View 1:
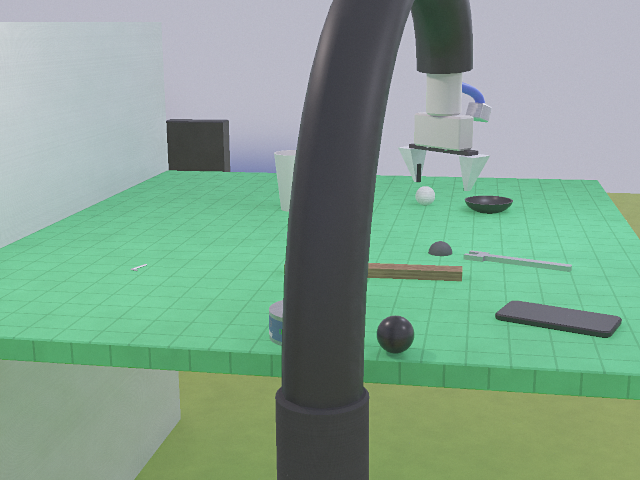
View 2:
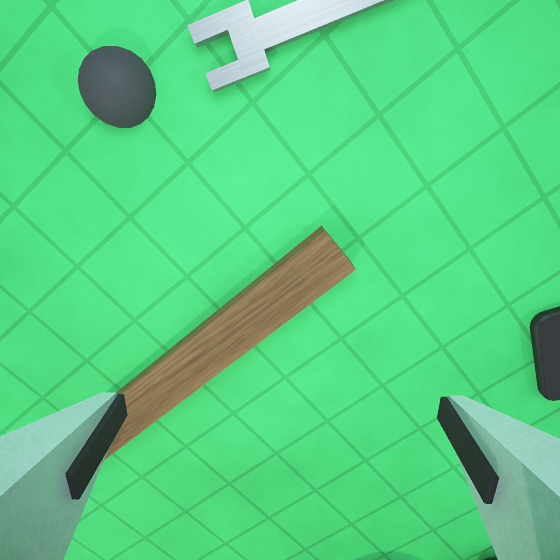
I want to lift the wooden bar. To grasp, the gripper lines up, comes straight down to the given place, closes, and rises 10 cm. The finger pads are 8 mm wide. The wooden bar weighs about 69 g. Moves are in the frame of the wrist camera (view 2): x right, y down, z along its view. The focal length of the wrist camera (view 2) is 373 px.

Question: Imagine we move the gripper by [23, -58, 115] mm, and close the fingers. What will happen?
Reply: It slips out as the fingers close.

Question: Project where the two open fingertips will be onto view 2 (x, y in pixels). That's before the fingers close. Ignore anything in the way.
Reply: [245, 242] and [395, 243]

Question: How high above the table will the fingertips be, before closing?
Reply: 5 mm

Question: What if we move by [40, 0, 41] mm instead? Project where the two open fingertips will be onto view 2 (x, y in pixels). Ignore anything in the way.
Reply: [269, 369] and [494, 371]

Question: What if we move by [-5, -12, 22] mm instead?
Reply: [138, 348] and [396, 350]

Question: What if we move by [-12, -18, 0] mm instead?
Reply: [84, 341] and [395, 344]

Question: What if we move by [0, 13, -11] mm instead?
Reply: [109, 469] and [455, 472]

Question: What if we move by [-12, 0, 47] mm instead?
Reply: [145, 366] and [361, 367]

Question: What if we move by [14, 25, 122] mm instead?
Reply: [230, 378] and [375, 379]

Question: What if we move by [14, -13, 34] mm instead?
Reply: [201, 338] and [438, 340]
